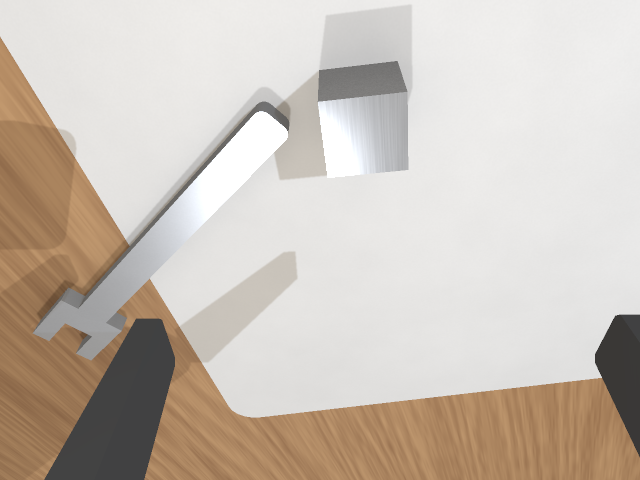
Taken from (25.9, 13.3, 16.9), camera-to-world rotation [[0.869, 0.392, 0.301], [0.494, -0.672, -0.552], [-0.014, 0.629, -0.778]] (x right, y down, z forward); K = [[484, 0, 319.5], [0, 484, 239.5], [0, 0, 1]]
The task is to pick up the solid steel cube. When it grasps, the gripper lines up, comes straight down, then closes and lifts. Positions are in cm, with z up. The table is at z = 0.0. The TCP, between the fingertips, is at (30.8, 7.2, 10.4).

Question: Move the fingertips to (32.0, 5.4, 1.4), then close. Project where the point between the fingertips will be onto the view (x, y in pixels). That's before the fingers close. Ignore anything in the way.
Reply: (362, 186)

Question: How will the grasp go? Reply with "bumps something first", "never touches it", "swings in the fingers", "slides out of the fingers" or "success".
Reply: never touches it

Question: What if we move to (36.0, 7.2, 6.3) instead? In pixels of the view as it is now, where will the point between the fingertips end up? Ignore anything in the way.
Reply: (515, 288)
